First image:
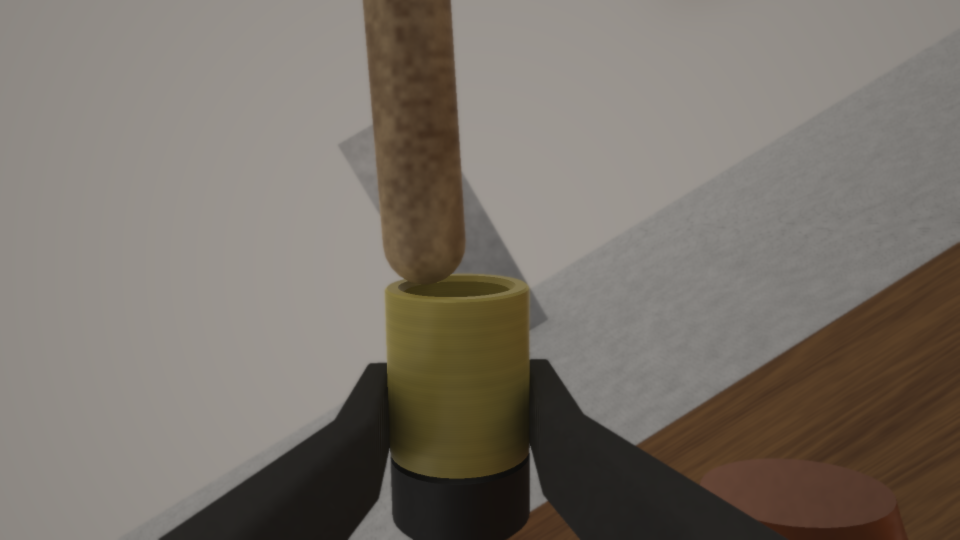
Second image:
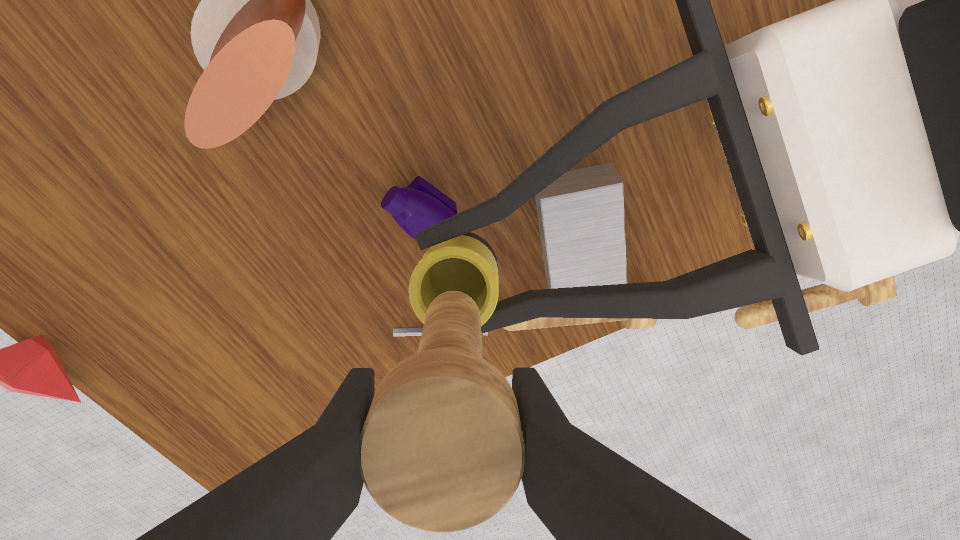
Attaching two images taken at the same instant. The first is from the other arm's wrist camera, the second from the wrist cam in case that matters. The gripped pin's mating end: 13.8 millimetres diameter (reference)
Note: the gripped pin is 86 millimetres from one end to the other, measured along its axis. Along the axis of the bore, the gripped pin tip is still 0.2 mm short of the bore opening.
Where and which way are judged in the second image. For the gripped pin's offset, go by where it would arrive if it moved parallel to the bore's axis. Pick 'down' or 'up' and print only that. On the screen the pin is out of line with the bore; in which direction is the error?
down
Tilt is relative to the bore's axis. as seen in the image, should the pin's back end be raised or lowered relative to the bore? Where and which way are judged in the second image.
it should be raised.
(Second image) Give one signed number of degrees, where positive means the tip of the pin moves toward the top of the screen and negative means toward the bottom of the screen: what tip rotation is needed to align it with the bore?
-2
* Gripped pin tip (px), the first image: (427, 282)
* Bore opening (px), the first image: (456, 285)
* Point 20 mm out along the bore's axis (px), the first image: (454, 163)
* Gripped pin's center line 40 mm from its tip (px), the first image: (409, 35)
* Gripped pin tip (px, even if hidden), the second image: (453, 311)
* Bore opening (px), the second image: (453, 291)
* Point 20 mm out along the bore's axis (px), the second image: (448, 307)
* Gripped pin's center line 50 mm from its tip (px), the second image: (448, 374)
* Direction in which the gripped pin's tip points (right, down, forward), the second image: [0.00, -0.18, 0.98]
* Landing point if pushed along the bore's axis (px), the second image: (453, 311)
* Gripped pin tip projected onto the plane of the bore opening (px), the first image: (427, 284)
